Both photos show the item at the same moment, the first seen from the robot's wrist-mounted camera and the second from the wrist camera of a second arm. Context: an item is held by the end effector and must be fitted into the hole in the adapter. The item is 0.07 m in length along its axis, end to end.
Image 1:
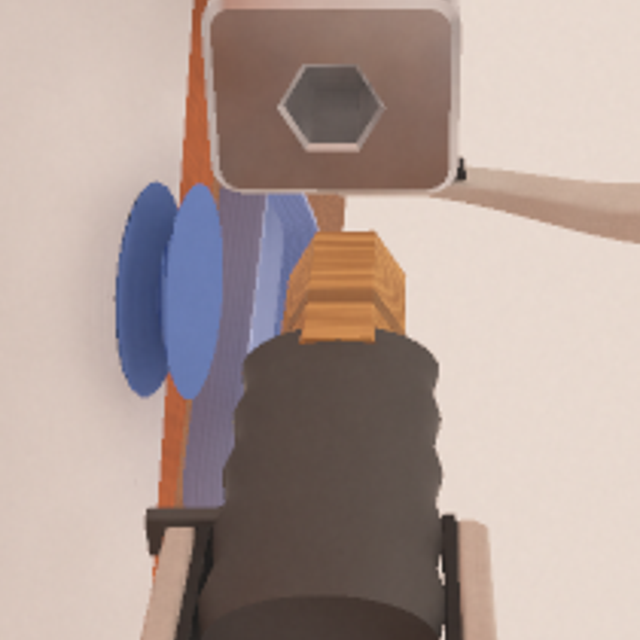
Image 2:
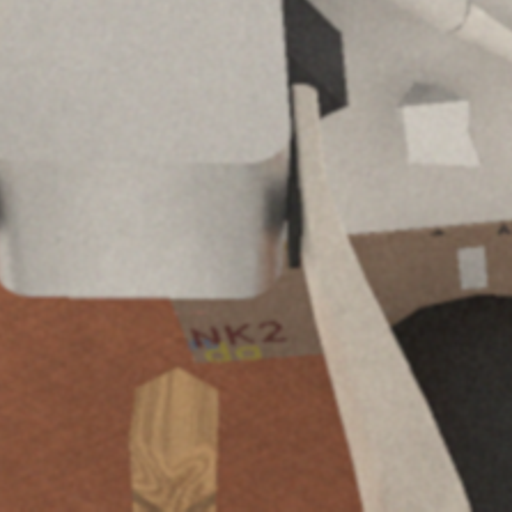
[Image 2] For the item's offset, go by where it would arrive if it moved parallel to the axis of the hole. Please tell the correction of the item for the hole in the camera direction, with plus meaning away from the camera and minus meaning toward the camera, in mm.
+5.1 mm
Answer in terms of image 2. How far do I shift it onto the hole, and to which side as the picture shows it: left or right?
2.3 mm to the left
